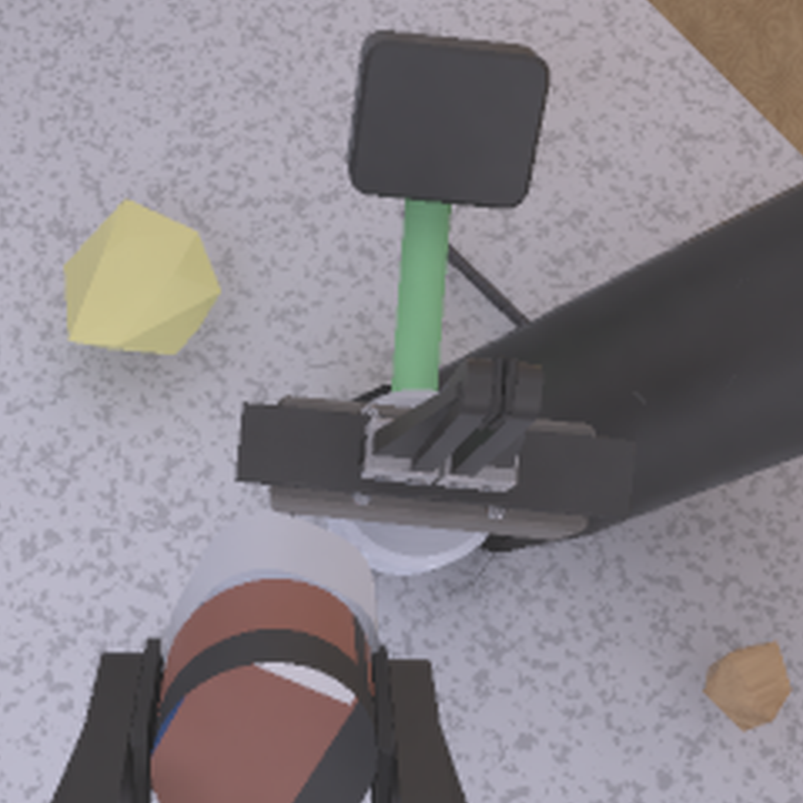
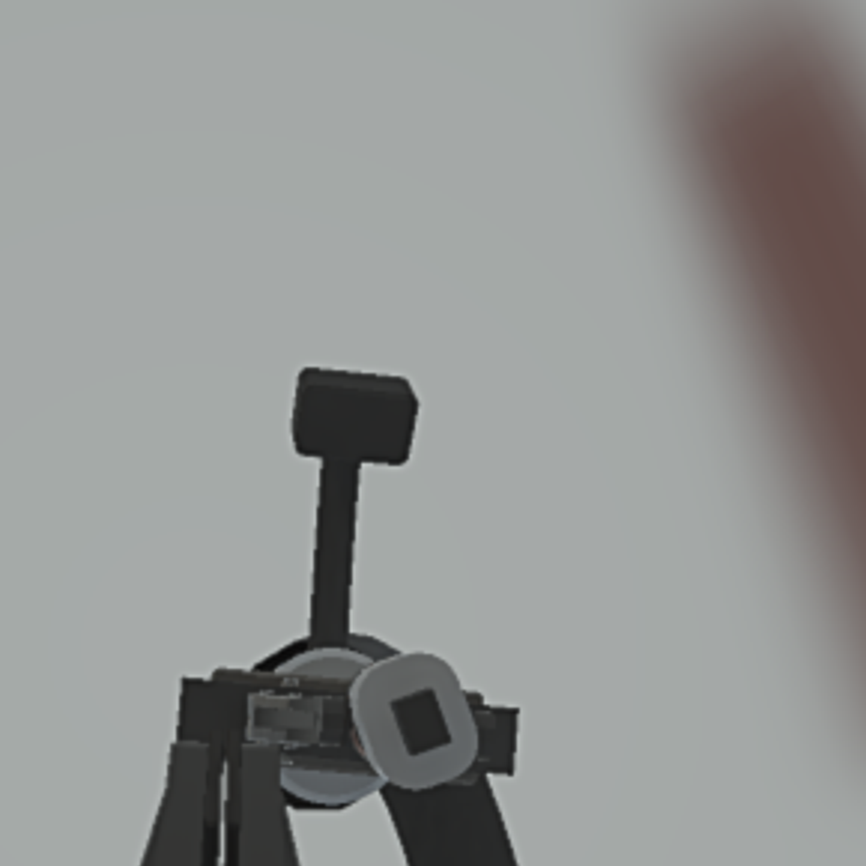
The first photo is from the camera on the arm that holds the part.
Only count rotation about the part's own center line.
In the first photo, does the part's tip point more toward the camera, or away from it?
Away

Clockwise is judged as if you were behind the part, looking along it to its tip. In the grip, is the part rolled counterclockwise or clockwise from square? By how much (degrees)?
25° clockwise
